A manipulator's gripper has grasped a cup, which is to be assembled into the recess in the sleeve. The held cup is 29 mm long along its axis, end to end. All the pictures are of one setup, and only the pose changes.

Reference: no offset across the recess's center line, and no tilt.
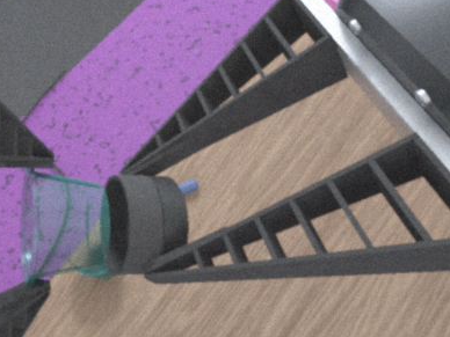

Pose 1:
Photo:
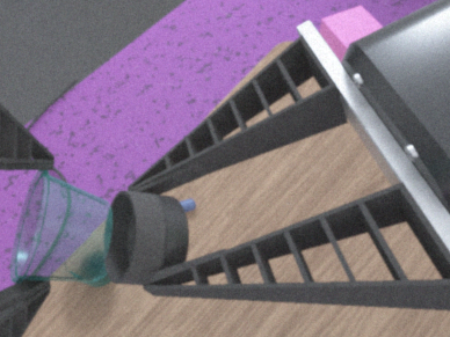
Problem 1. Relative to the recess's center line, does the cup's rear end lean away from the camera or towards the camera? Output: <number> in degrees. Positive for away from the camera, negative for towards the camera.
-2
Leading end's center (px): (95, 240)
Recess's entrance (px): (118, 236)

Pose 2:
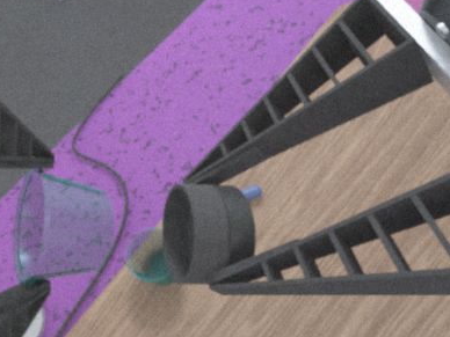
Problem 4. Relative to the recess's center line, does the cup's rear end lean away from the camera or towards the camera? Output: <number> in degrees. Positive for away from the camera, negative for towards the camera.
-15
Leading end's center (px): (96, 230)
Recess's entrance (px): (176, 233)

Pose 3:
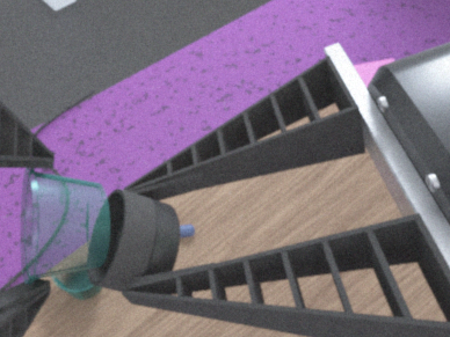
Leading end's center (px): (97, 224)
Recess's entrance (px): (105, 235)

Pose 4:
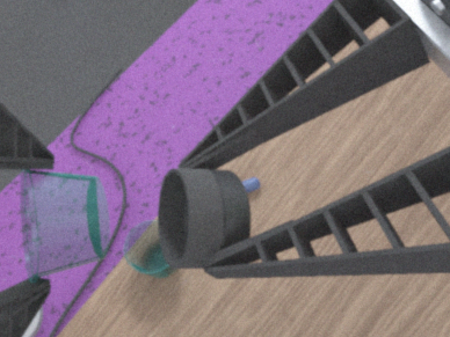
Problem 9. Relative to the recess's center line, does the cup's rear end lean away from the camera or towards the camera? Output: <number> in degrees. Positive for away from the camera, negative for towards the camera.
-6
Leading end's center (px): (97, 217)
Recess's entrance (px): (172, 217)

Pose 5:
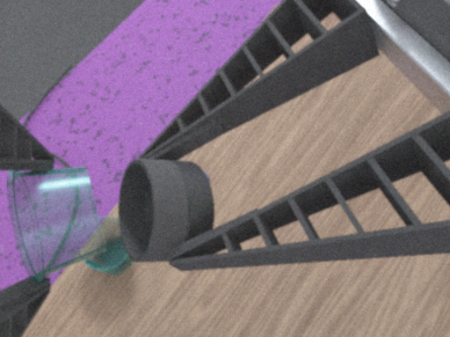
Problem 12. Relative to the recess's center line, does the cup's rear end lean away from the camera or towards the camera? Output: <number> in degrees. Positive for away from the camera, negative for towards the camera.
16
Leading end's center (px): (96, 208)
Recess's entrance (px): (134, 210)

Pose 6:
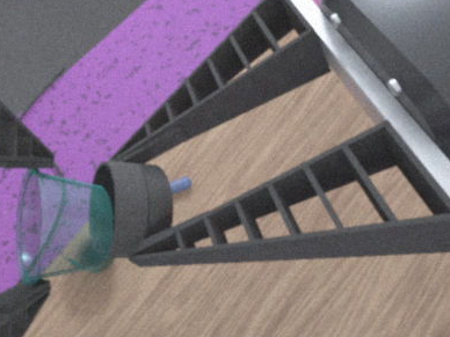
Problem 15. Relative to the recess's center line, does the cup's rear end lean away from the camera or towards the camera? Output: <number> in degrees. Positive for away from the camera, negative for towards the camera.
-6
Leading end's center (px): (96, 226)
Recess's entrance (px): (101, 209)

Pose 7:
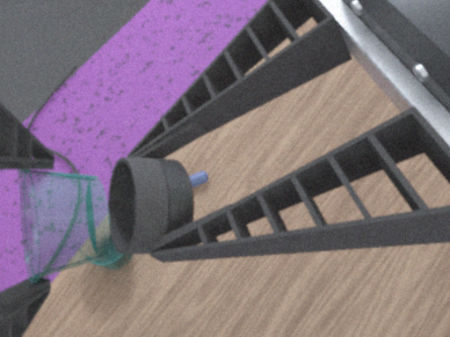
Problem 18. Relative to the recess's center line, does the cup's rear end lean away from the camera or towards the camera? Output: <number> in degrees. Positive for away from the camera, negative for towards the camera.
-1
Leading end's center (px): (97, 216)
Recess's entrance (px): (120, 205)
